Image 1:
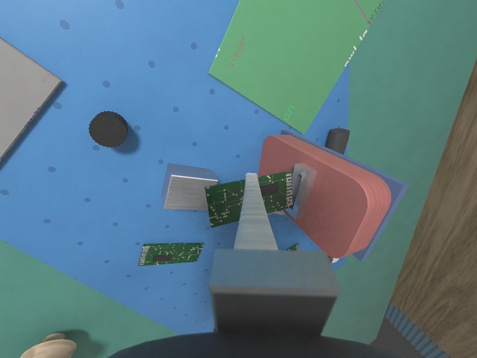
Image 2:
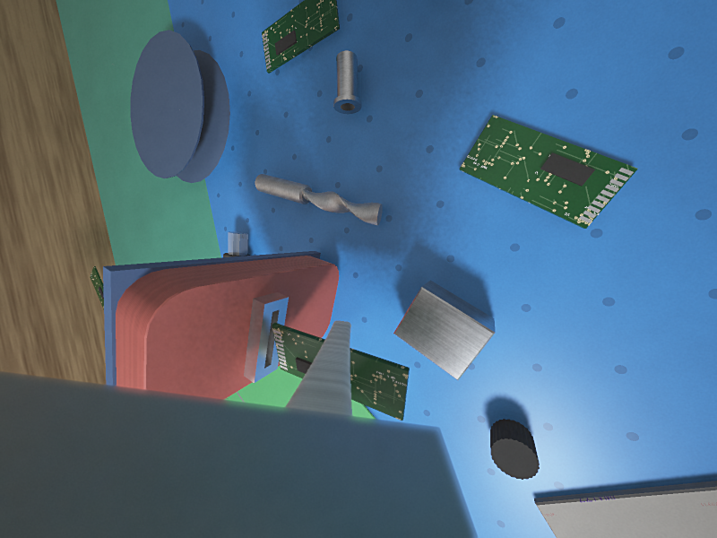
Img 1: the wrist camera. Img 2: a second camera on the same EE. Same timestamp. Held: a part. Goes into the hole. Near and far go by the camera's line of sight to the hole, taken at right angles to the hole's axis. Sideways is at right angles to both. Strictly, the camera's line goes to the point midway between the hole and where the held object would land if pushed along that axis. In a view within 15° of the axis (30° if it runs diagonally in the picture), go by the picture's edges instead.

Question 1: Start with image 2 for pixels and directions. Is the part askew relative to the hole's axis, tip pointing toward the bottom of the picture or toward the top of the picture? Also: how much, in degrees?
7° down

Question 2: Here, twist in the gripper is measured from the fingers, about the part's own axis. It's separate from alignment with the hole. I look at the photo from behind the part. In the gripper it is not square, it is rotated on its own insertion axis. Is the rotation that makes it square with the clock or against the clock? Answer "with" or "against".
with

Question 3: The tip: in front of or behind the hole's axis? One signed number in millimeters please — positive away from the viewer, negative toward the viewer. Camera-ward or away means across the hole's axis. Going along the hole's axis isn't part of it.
2

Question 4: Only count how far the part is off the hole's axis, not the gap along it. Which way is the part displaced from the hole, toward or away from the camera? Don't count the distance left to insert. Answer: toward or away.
away

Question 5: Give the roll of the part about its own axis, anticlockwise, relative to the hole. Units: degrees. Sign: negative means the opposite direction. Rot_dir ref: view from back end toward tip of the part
17

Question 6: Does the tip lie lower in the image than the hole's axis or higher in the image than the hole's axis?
lower

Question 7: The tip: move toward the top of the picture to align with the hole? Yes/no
yes
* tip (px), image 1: [291, 189]
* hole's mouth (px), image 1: [295, 192]
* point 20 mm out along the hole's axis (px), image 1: [267, 197]
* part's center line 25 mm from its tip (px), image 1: [253, 197]
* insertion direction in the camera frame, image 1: [0.91, -0.11, 0.40]
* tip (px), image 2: [277, 346]
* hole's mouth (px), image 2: [271, 339]
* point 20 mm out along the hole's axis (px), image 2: [311, 362]
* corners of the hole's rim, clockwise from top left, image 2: [272, 312], [279, 309], [271, 364], [264, 368]
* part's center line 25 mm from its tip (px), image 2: [332, 368]
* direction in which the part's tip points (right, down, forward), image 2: [-0.91, -0.18, 0.38]
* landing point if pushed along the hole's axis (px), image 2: [272, 344]
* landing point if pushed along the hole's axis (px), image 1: [295, 188]

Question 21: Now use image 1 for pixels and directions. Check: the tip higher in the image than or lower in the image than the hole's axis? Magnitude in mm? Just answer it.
2 mm higher

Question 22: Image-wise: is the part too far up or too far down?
Too far up
